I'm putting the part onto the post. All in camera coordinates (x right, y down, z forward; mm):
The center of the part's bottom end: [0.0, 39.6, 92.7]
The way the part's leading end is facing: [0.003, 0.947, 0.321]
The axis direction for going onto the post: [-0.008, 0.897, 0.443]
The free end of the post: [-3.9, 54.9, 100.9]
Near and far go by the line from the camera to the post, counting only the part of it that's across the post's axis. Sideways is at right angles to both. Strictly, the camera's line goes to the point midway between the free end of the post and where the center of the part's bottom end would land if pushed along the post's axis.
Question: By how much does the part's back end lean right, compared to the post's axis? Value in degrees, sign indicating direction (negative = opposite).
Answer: 0
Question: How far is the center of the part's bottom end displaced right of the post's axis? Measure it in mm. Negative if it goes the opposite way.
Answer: 3.8
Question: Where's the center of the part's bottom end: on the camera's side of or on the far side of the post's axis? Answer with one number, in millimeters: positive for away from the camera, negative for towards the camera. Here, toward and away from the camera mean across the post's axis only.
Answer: -0.6
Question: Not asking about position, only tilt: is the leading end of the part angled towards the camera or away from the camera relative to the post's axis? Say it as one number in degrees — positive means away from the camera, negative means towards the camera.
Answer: -8
